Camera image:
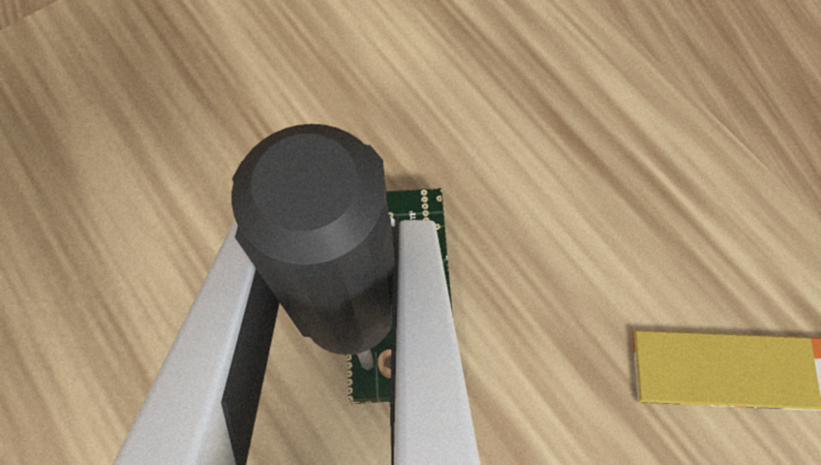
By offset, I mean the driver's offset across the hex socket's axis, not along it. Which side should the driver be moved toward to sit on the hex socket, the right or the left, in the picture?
right

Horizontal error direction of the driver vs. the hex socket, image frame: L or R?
L

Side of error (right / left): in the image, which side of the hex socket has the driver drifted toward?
Left

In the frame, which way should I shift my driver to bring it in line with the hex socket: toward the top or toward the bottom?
top

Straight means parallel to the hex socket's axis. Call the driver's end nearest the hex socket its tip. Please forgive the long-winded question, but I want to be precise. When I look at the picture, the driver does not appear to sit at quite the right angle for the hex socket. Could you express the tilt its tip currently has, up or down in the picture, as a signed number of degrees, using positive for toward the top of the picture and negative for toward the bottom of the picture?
+2°

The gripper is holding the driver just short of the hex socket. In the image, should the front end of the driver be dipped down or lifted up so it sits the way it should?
down

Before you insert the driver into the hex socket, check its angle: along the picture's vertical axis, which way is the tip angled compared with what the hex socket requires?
Up
